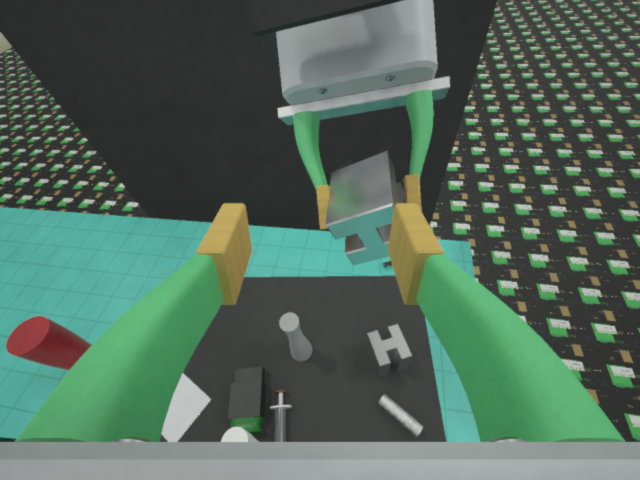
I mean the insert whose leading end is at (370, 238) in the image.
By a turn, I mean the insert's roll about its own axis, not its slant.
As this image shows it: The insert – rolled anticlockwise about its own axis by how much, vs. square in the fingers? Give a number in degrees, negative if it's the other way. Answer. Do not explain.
16
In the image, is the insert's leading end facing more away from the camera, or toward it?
Toward
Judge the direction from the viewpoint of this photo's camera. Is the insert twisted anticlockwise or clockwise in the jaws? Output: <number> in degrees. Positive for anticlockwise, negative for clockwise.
16
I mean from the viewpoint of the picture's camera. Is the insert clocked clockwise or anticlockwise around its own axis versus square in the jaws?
Anticlockwise
